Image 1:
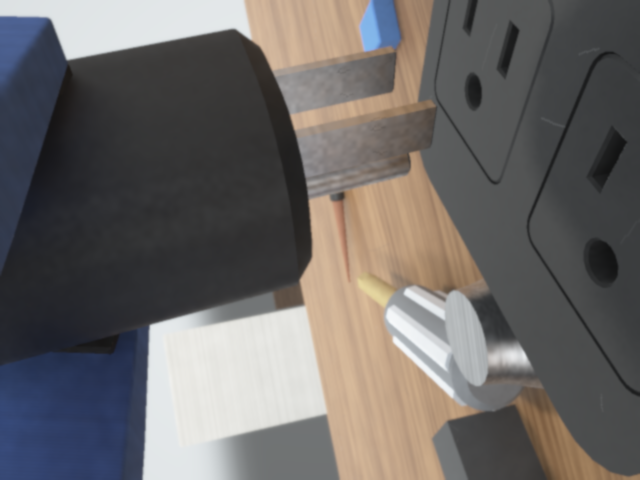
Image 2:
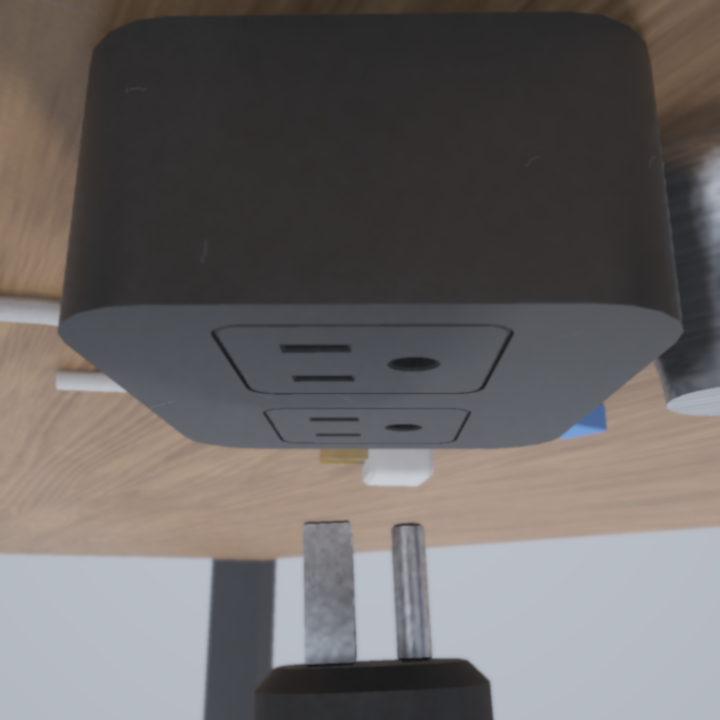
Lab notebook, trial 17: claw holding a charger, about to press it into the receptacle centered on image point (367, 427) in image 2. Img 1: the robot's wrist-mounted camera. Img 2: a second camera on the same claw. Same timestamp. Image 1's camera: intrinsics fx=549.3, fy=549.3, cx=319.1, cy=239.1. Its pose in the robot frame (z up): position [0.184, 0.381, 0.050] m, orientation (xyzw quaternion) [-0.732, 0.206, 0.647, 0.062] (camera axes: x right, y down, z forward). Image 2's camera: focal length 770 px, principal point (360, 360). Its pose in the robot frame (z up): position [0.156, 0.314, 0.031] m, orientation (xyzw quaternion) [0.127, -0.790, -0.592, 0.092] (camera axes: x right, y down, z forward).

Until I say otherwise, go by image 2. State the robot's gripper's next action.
Tilt the charger's tail end 2 degrees left and 3 degrees farther from the camera, pivoting on its tip. Shift the charger 13.7 mm farther from the camera. Then push it straight in.
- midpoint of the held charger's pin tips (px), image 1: (409, 126)
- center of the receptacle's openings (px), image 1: (480, 59)
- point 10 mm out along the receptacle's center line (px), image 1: (421, 67)
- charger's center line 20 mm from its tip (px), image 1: (268, 159)
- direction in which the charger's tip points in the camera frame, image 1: [0.96, -0.25, 0.16]
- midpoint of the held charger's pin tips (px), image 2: (365, 526)
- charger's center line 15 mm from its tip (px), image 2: (370, 639)
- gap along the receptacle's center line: 16.9 mm
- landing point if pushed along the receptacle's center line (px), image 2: (365, 409)
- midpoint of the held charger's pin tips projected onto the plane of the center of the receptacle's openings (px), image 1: (521, 109)
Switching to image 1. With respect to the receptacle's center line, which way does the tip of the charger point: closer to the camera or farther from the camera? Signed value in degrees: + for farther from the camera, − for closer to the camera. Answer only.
1
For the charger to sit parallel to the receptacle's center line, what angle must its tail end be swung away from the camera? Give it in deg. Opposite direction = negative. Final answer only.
1
